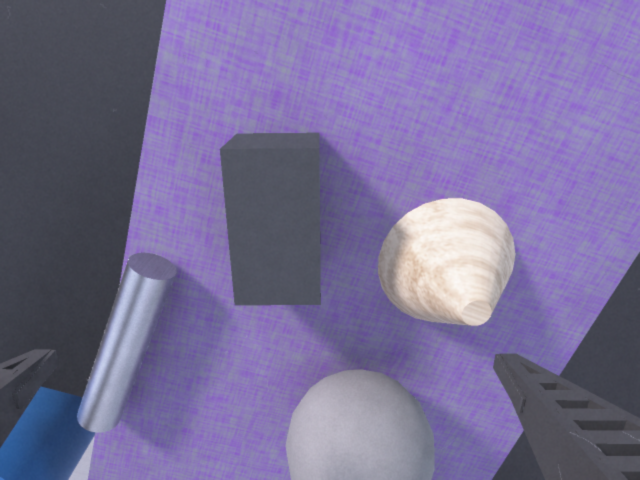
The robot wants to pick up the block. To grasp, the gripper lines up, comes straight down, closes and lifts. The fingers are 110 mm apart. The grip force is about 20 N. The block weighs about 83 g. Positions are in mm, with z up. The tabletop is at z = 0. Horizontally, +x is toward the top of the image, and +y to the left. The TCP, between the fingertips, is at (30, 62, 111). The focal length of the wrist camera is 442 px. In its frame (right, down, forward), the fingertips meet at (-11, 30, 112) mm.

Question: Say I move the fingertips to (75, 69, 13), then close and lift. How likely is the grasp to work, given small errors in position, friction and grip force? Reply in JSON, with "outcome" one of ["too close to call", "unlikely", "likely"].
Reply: {"outcome": "unlikely"}

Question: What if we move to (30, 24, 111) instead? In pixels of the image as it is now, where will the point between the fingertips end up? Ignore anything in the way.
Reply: (430, 358)

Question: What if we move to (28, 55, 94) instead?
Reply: (309, 328)

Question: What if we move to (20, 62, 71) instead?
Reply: (287, 308)
